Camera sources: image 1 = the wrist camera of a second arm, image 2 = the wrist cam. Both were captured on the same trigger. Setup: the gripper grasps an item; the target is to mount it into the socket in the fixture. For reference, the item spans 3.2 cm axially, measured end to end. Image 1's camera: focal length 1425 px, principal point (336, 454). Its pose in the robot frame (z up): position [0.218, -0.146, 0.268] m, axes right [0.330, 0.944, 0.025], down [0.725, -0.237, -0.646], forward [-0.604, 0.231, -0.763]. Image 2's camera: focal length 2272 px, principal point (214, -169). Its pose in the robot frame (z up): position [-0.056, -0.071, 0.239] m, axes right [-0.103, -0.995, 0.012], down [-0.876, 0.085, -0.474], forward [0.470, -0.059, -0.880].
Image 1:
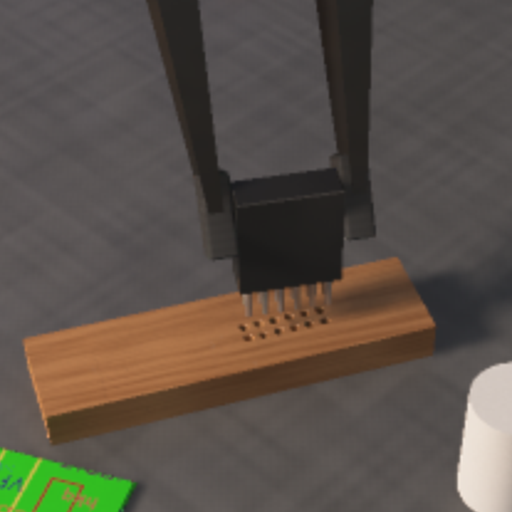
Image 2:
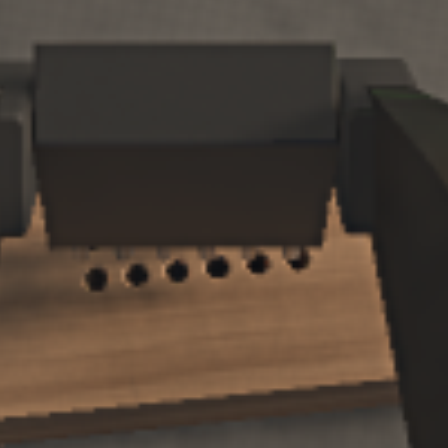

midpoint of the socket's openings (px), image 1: (284, 323)
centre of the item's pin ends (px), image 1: (287, 303)
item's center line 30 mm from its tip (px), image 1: (286, 194)
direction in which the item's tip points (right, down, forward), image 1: [-0.02, 0.65, 0.76]
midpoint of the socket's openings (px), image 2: (194, 249)
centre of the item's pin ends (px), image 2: (185, 233)
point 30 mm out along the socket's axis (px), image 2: (196, 124)
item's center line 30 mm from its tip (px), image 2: (185, 102)
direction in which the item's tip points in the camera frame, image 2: [-0.01, 0.47, 0.88]
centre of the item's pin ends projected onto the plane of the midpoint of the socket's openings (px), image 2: (185, 254)
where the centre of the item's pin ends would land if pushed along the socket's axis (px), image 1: (287, 321)

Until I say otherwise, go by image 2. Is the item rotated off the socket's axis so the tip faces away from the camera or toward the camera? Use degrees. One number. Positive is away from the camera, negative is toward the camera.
0

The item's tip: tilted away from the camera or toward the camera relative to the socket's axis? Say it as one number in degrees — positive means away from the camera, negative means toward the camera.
0

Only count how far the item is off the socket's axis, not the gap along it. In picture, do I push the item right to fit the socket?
Yes

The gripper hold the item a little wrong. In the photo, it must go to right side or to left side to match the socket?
Right side

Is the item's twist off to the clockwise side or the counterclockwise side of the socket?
clockwise

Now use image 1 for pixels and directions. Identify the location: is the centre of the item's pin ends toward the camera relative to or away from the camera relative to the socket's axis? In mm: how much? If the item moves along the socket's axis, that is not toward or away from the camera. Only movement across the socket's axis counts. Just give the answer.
away, 0.6 mm
